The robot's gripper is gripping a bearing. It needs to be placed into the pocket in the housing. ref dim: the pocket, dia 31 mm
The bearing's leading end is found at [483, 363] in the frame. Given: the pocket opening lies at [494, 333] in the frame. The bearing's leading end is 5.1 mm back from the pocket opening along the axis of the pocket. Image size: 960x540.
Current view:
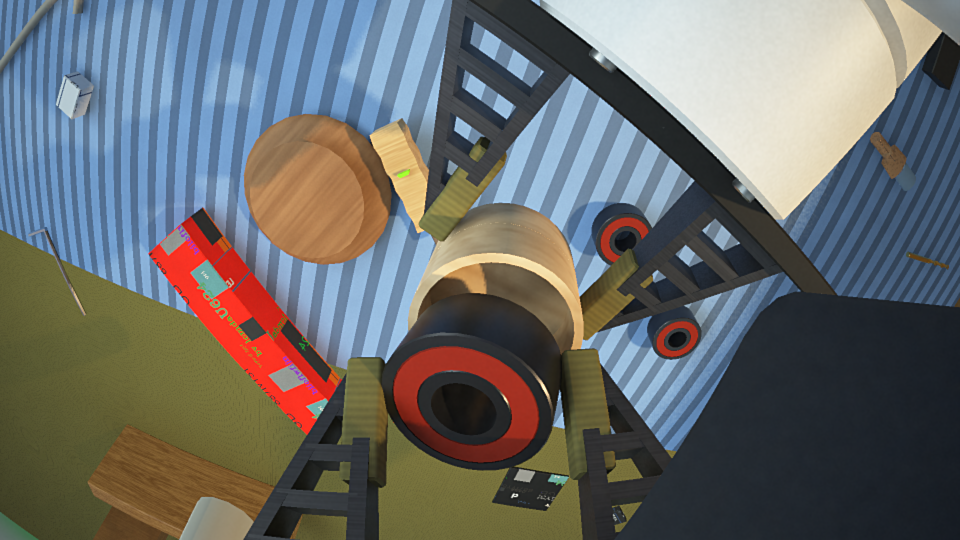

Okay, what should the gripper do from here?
Tilt the bearing's rear end 9 degrees to the right, pivoting on its leading end. Shift the bearing 1.3 mm to the right and 3.8 mm toward the viewer. Then guide it straight in.
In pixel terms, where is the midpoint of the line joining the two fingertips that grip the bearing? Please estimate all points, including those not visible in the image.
[473, 362]
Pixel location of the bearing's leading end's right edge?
[561, 381]
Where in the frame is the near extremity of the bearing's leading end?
[493, 295]
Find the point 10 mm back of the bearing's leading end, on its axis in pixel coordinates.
[469, 396]
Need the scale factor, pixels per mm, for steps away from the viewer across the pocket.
4.2
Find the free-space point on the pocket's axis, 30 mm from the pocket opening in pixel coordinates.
[479, 448]
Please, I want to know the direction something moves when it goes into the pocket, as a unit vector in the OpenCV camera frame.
[0.10, -0.45, 0.89]
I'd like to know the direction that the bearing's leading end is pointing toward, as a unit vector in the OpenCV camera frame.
[0.25, -0.40, 0.88]
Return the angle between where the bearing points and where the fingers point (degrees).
34
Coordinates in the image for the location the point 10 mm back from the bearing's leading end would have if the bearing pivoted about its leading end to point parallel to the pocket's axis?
[478, 398]
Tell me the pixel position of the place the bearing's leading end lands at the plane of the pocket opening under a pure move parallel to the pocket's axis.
[485, 348]
